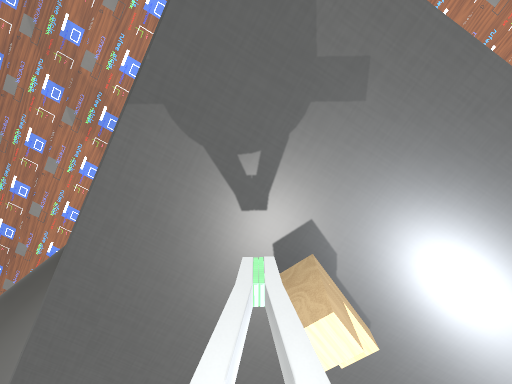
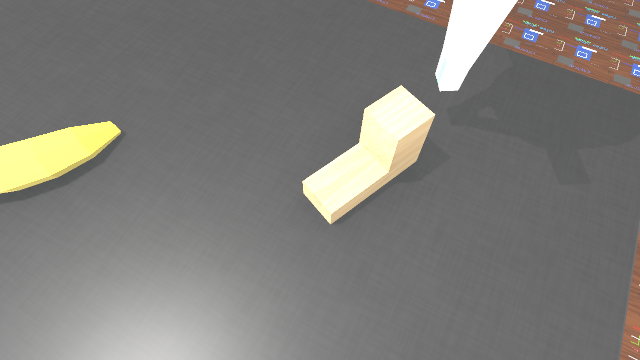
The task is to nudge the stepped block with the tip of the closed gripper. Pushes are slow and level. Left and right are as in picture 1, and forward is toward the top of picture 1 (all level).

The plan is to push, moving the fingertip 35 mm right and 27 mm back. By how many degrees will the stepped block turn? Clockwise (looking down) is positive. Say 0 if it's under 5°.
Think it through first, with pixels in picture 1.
The push goes from (258, 267) to (329, 315).
In picture 1, it goes mostly right.
The center of mass is at (323, 315). Projected to the push's height, it's at (331, 342).
The push's line passes above the center of mass.
Pushing right, above the center of mass, turns it clockwise.
Answer: 18
